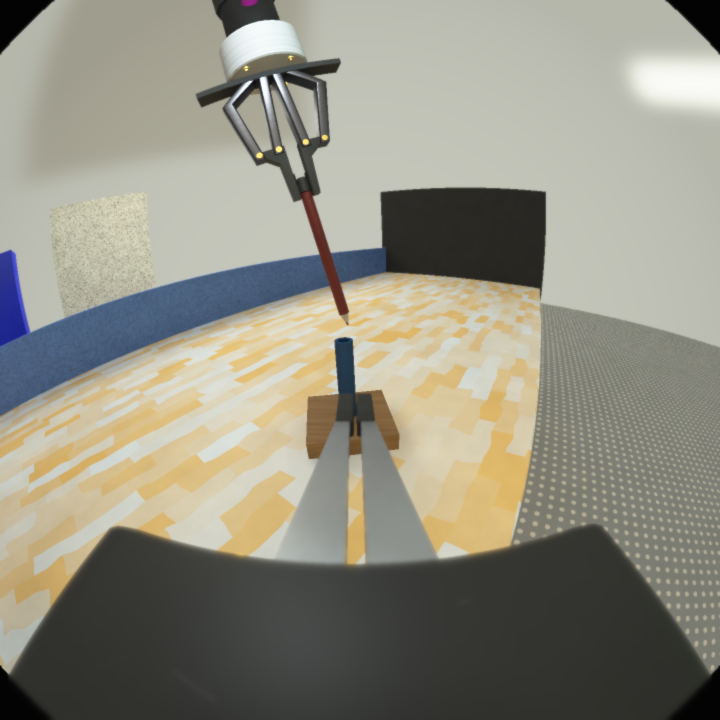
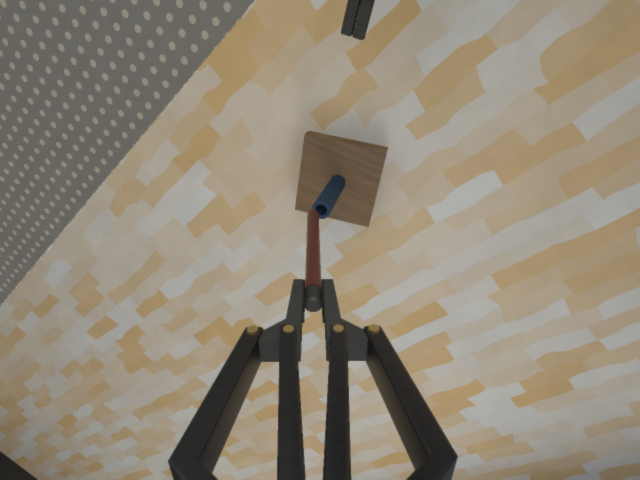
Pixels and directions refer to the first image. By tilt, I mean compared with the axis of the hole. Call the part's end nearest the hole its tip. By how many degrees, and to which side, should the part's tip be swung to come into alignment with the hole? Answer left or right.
13.7 degrees, left
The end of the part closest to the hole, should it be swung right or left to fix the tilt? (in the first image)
It should be swung left.
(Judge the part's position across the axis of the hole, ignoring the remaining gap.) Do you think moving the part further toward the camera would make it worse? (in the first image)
Yes
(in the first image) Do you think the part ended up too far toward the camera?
Yes
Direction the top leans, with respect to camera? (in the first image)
Toward the camera.
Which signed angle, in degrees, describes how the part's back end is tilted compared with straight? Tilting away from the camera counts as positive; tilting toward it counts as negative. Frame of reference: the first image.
-3.5°
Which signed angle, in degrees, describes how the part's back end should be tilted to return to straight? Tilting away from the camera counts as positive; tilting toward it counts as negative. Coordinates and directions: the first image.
+3.5°
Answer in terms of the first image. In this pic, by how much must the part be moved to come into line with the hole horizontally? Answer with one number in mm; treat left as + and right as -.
+4.8 mm
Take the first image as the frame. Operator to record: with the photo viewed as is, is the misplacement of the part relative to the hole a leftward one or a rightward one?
Rightward
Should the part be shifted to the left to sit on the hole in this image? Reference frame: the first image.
Yes
